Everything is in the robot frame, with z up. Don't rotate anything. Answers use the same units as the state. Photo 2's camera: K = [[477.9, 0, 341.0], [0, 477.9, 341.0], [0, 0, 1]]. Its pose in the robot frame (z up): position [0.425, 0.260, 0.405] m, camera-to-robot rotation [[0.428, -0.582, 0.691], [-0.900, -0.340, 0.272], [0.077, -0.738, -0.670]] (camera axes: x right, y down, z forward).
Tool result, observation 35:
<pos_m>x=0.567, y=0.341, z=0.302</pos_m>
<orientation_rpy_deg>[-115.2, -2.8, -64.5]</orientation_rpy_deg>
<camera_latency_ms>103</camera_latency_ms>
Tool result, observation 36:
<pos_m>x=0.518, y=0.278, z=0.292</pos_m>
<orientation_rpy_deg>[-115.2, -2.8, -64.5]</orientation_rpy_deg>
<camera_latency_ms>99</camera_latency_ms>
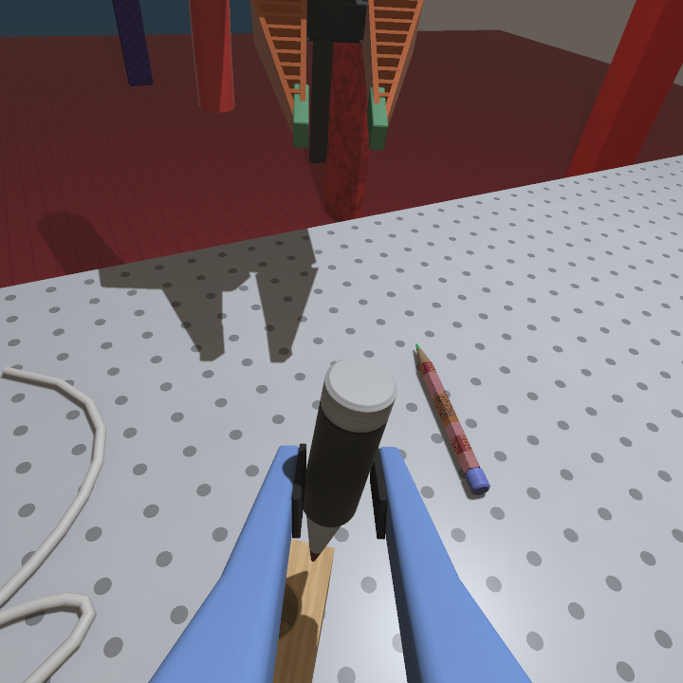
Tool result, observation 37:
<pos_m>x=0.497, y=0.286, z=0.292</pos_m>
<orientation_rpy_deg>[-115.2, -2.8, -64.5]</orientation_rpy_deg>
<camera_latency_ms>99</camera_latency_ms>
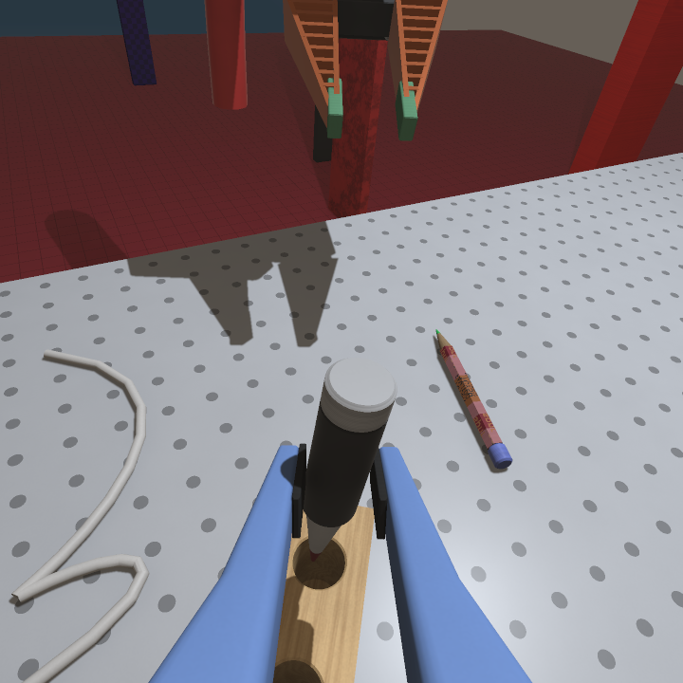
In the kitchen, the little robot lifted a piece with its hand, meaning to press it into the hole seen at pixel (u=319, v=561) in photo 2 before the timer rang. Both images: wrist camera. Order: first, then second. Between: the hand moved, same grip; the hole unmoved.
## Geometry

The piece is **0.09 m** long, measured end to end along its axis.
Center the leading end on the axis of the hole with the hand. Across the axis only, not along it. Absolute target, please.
x=0.500, y=0.285, z=0.292
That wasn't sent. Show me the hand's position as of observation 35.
x=0.567, y=0.341, z=0.302
